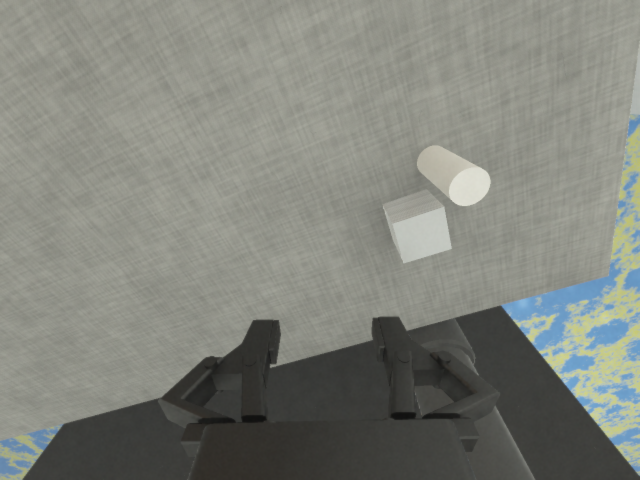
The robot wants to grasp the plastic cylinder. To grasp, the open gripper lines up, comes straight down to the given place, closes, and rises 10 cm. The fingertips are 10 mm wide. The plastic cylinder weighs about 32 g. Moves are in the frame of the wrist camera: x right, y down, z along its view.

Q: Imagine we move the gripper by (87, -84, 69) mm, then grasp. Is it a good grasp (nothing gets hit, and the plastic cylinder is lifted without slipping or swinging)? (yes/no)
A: yes

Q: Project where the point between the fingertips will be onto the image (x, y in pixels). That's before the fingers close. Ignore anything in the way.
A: (447, 176)
